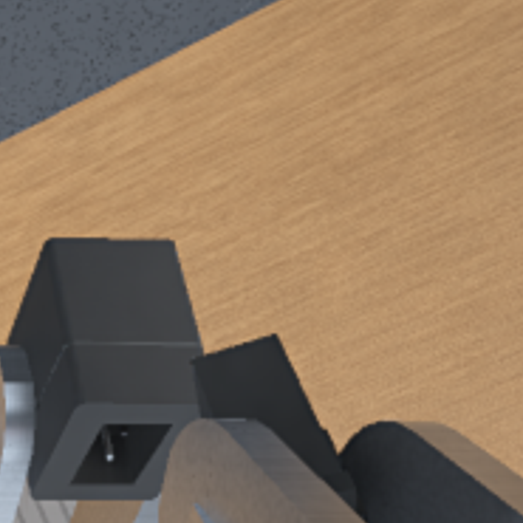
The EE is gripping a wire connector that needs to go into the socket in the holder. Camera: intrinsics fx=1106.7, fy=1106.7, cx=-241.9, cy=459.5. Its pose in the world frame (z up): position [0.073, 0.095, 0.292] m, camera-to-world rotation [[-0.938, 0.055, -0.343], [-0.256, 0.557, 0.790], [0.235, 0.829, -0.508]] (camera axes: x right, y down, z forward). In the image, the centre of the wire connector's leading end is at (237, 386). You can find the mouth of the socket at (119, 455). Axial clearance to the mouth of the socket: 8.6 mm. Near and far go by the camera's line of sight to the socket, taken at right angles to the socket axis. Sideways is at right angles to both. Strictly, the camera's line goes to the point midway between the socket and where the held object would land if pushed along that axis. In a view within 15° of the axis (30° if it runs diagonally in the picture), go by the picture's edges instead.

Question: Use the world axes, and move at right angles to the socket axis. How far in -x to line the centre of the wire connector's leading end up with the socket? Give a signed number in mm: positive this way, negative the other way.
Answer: 4.5

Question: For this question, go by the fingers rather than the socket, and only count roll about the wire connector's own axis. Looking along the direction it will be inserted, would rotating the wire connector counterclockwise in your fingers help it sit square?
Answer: No

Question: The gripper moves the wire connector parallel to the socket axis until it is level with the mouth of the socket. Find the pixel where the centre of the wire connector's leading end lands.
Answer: (219, 323)

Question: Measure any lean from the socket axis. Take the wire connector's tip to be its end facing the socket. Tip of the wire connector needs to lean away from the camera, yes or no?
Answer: No

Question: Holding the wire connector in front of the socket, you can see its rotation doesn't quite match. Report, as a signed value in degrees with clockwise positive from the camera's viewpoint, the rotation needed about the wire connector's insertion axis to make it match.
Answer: +25 degrees

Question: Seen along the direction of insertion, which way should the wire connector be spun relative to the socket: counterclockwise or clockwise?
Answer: It should be spun clockwise.

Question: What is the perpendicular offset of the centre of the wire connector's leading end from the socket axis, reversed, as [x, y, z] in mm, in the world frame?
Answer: [-4.5, 28.2, -1.0]

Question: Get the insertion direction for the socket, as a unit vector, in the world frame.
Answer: [-0.21, -0.07, -0.97]

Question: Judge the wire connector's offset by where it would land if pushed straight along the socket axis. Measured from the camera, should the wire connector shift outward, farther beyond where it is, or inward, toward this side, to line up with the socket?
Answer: Outward

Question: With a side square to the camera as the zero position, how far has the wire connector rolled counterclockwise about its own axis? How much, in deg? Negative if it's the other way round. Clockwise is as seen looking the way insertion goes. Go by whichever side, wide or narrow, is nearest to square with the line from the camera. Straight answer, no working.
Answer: -9

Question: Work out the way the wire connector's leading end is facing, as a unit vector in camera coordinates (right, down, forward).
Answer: [-0.07, -0.80, 0.60]

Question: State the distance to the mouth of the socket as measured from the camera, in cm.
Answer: 15.5 cm

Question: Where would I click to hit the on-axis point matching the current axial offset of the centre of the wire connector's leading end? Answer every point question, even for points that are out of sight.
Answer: (130, 512)

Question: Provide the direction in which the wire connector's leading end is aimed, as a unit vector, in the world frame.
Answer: [-0.19, 0.05, -0.98]
